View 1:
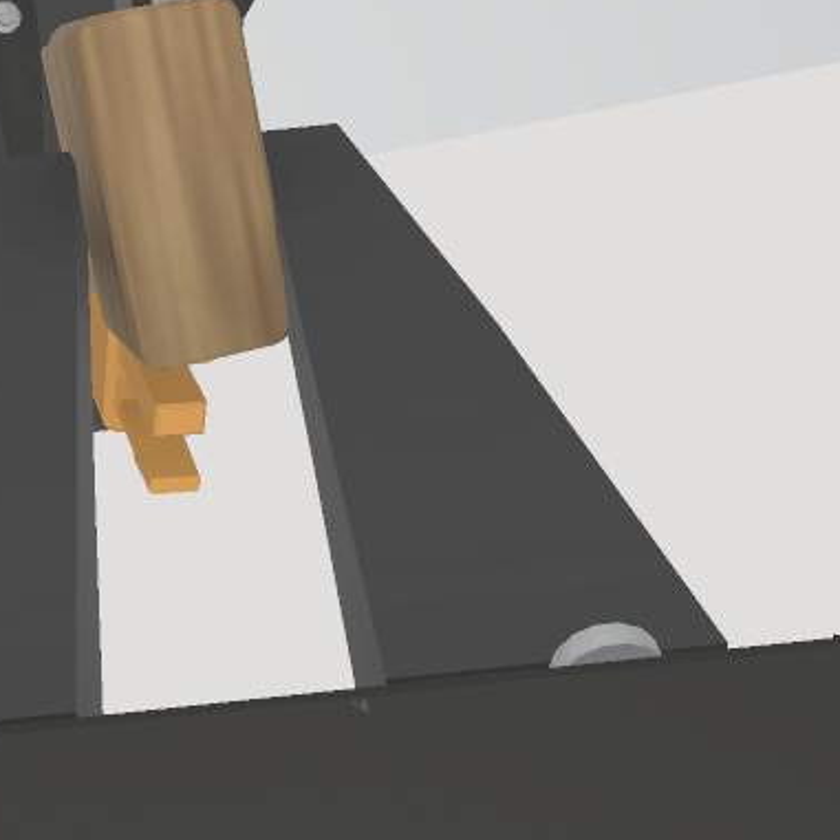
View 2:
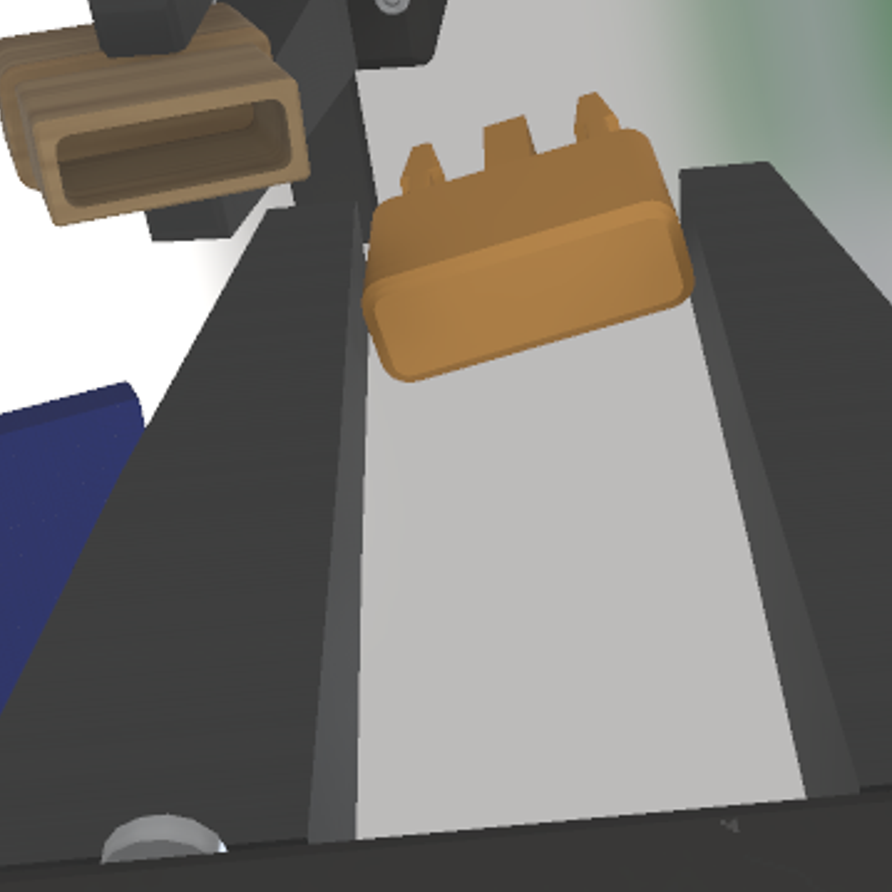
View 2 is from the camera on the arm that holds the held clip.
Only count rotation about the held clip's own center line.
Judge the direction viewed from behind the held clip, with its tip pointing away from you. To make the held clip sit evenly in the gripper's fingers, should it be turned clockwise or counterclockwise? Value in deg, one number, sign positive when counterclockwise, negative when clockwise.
-12
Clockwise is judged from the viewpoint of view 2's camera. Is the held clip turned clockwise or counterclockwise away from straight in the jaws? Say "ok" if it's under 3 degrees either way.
Counterclockwise
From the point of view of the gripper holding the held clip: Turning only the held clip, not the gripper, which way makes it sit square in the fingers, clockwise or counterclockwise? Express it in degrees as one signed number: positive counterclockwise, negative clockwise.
-12
